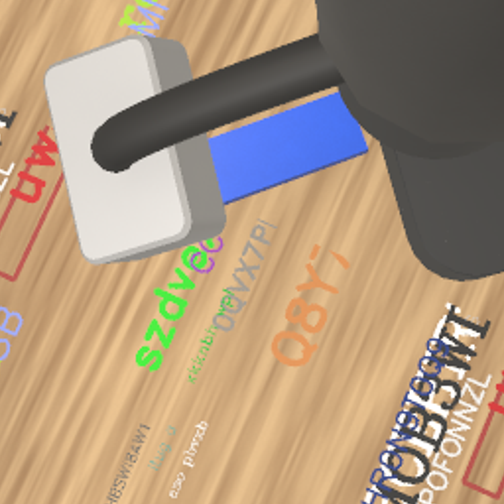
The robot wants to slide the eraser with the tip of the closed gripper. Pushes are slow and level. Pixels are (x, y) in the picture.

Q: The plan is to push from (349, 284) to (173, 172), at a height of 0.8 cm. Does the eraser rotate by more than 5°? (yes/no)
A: yes
